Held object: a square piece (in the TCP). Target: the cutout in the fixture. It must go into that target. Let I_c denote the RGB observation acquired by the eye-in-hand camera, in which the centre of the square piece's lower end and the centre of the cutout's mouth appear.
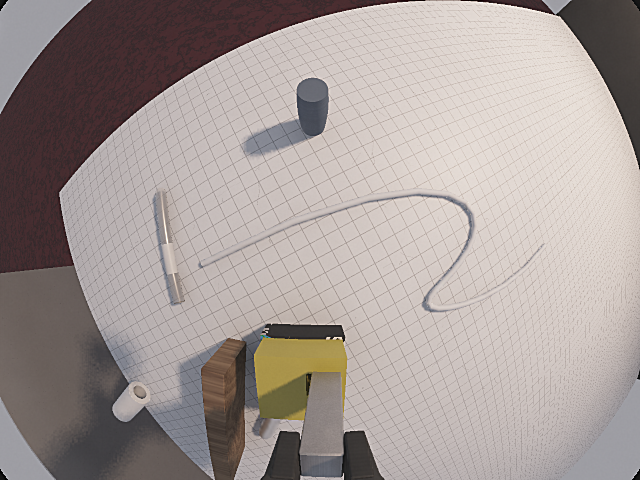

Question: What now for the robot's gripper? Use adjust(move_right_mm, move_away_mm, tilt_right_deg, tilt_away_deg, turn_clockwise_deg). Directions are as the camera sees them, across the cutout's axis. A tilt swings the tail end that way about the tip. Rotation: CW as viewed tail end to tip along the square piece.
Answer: adjust(-3.8, 3.8, 4, 0, 1)
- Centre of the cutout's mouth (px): (320, 385)
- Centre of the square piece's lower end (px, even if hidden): (326, 382)
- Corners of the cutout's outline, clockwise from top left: (306, 373), (334, 373), (333, 395), (306, 395)
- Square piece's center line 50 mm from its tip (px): (323, 440)
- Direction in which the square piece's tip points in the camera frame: [0.05, 0.00, 1.00]
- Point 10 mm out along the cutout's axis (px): (320, 394)
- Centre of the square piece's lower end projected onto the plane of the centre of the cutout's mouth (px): (326, 380)
